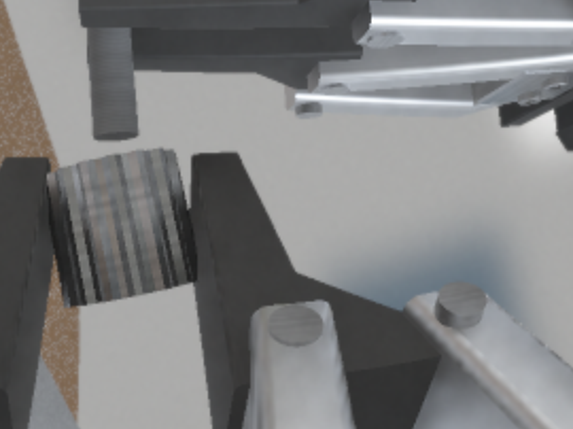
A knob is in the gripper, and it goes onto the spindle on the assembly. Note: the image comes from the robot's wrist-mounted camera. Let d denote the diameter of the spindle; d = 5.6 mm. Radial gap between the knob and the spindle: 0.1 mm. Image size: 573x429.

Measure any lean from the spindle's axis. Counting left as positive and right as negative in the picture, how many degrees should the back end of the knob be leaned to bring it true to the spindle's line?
8°

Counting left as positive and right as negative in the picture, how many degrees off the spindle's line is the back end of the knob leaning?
-8°

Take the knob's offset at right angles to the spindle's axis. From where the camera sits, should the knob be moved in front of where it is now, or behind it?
in front

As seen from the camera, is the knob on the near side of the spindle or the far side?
far

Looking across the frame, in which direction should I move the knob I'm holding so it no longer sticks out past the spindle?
To the right.
